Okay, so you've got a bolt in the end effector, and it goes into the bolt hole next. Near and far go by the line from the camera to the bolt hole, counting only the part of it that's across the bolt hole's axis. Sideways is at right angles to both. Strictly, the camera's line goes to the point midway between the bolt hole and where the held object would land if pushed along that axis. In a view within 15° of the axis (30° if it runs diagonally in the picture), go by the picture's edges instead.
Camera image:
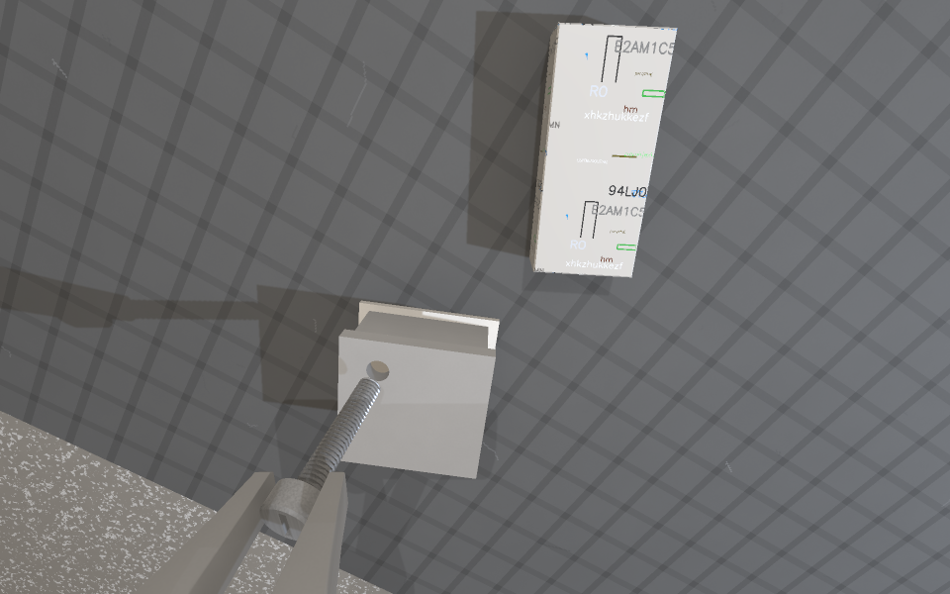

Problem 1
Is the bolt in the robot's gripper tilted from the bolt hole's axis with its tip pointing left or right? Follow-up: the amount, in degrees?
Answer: 4° right
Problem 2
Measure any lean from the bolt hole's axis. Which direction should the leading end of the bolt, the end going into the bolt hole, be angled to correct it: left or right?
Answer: left
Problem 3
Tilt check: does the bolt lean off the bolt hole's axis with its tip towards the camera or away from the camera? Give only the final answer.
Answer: towards
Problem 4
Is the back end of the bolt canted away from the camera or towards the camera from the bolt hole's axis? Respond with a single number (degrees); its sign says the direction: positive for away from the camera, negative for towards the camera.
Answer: 17
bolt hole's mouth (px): x=377, y=371
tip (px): x=370, y=385
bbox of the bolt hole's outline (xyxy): [366, 360, 389, 381]
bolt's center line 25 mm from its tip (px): x=341, y=432
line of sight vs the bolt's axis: 53°
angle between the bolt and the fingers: 21°
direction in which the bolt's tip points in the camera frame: [0.24, -0.54, 0.81]
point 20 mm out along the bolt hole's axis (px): x=365, y=396
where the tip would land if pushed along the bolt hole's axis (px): x=377, y=371
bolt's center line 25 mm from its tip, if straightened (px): x=352, y=422
